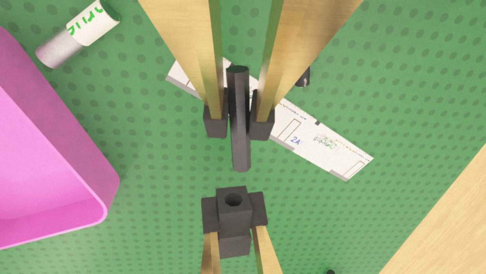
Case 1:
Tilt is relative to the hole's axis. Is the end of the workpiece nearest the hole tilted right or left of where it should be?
right
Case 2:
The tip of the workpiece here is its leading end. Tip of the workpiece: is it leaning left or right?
Right.
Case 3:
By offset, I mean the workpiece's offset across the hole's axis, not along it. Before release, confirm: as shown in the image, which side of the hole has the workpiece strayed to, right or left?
Right
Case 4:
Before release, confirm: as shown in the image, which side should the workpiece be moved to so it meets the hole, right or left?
Left
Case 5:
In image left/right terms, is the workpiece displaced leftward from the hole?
No
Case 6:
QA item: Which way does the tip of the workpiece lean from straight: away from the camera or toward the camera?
The tip leans 2° toward the camera.
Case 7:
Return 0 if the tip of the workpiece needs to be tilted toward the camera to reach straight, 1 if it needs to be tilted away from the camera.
1
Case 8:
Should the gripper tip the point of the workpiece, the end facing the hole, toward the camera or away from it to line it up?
Away from it
